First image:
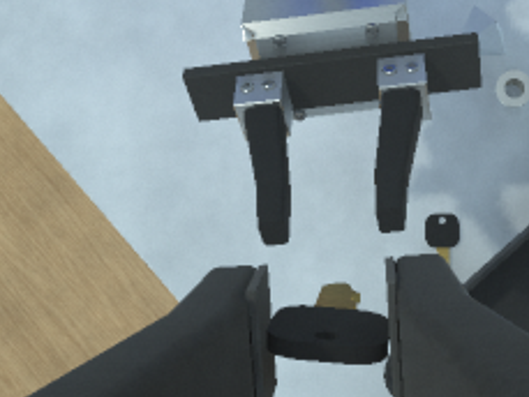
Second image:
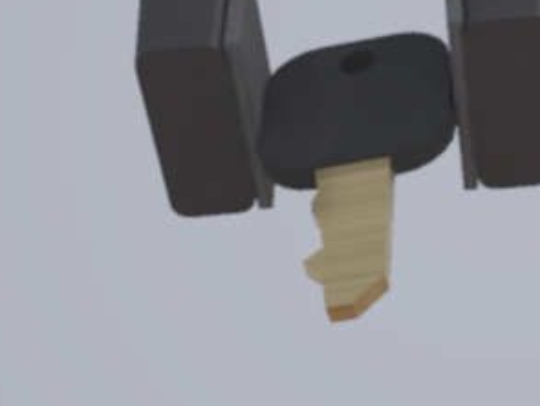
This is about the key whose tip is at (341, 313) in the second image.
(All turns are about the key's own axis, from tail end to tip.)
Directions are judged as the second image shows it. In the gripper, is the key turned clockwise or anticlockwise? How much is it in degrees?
8 degrees anticlockwise
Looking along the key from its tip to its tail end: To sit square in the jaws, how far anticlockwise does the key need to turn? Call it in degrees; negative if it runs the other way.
-8
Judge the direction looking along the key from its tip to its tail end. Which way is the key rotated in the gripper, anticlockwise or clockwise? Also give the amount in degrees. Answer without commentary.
8 degrees anticlockwise
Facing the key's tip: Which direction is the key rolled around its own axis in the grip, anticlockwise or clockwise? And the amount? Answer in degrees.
8 degrees anticlockwise
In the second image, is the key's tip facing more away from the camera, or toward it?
toward
